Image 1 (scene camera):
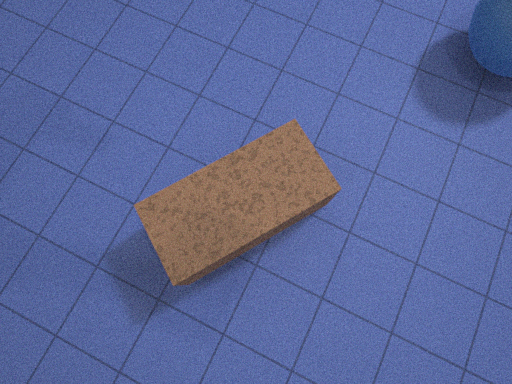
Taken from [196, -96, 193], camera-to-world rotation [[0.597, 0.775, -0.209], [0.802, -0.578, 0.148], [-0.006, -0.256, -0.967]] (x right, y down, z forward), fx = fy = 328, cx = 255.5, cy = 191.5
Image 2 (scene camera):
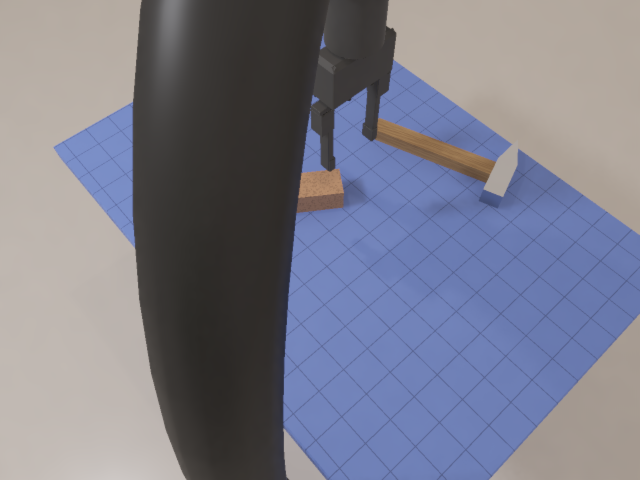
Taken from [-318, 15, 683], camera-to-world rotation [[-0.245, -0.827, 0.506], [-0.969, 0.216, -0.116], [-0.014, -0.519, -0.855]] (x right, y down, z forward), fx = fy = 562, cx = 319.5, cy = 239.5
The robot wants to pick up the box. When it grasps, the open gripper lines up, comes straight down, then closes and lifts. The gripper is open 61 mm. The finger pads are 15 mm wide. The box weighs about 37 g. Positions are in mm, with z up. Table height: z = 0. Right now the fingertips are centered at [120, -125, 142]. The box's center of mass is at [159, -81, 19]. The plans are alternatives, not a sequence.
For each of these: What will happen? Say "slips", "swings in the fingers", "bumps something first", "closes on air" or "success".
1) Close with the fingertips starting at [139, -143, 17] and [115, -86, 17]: slips
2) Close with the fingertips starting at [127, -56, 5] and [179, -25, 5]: slips
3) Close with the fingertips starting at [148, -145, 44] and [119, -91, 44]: closes on air
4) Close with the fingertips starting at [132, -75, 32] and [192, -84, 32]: success
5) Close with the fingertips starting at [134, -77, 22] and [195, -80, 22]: success
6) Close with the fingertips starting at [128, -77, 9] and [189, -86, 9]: success
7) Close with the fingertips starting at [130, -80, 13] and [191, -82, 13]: success
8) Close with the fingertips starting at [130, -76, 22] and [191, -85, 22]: success
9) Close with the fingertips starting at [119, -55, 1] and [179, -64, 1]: bumps something first
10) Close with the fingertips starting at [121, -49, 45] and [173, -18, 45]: closes on air
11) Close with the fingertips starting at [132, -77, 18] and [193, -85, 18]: success
